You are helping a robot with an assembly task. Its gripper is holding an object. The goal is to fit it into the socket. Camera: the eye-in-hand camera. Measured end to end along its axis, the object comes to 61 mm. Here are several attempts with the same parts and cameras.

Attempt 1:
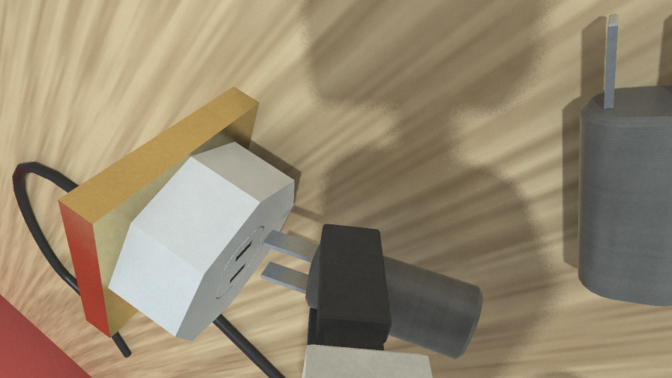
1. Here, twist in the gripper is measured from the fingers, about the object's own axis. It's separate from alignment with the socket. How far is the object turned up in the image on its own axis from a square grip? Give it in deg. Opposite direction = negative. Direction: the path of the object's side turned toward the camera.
0.0
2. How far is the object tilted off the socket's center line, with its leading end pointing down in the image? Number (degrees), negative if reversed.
14.1
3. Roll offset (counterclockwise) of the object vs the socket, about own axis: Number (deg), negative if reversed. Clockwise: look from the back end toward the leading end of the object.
-9.2
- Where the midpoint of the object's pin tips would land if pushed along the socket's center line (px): (251,244)

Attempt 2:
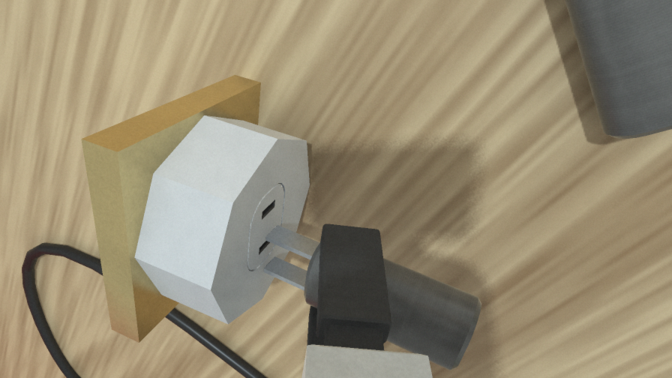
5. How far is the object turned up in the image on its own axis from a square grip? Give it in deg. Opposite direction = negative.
-0.1
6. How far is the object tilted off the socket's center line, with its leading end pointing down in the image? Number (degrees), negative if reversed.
-2.3
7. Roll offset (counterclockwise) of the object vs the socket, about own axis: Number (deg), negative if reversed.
2.6
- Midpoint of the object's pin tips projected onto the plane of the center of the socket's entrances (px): (267,247)

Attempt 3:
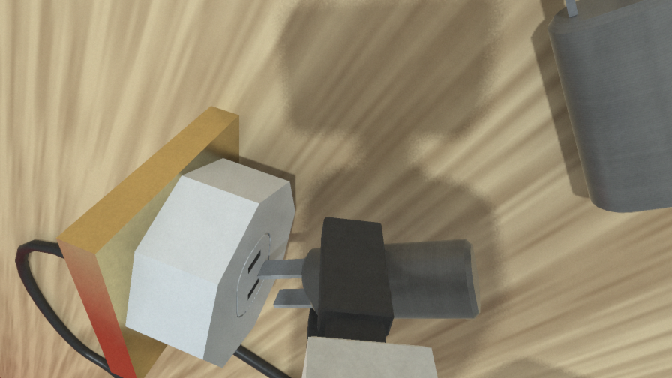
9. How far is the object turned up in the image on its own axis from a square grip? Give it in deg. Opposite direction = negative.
-6.0
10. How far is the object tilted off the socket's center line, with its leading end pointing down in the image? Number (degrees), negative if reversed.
19.3
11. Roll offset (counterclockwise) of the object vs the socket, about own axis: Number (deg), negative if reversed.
-1.0
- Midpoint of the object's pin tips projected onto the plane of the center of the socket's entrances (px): (258,280)

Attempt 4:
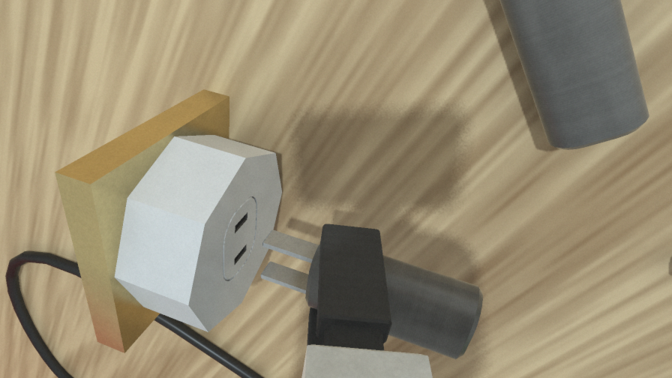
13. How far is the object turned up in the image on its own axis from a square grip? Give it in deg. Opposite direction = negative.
-0.8
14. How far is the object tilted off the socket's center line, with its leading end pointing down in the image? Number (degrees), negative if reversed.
0.0
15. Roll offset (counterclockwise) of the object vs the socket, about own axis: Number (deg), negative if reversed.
0.8
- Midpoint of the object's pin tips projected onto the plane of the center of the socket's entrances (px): (237,244)
